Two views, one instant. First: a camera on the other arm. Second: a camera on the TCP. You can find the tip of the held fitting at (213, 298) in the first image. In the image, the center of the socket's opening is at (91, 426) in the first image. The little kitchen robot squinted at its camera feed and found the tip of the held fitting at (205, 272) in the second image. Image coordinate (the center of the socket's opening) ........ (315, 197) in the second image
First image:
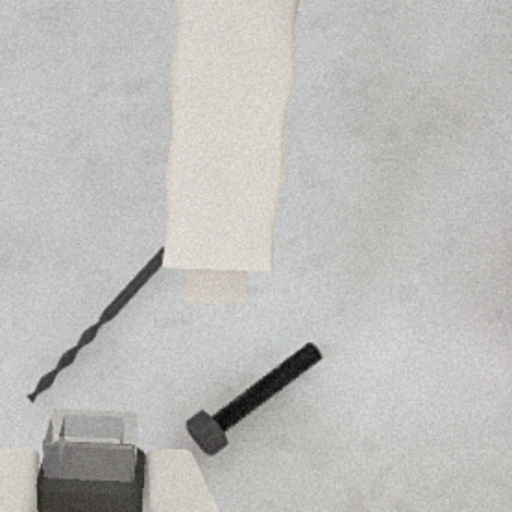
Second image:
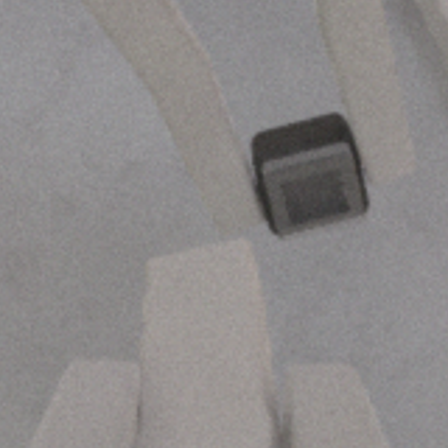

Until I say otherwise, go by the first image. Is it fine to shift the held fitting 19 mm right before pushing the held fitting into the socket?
No. That move goes the wrong way. Tilt the held fitting's back end 6° towards the camera, pivoting on its leading end. Shift the held fitting 19 mm left. Then slide it straight in.

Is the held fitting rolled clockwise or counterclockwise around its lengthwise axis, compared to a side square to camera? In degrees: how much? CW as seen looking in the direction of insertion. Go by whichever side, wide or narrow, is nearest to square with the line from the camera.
Counterclockwise, 2°

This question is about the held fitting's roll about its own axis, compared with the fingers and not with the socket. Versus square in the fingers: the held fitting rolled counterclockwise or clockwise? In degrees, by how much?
Counterclockwise, 14°
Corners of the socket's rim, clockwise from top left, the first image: (64, 414), (123, 417), (120, 438), (58, 436)
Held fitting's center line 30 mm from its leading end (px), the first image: (230, 78)
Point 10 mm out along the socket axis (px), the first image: (91, 373)
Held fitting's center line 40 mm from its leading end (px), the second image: (210, 412)
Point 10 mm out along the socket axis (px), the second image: (319, 214)
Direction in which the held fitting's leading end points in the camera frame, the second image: [-0.05, -0.51, 0.86]
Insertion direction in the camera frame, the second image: [-0.02, -0.42, 0.91]
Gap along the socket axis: 23 mm
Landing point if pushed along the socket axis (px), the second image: (207, 228)
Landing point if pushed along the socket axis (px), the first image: (202, 429)
